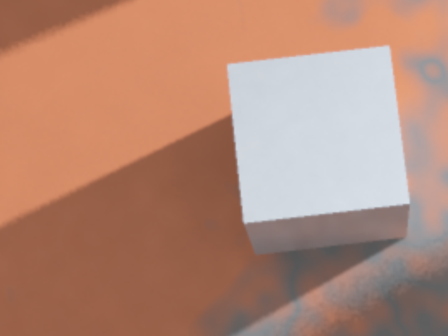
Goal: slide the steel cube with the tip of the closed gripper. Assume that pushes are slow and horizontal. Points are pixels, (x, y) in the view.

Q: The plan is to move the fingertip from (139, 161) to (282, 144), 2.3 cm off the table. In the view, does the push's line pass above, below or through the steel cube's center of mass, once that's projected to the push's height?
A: Through it

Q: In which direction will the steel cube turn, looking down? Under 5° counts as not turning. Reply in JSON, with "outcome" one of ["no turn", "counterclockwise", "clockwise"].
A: {"outcome": "no turn"}
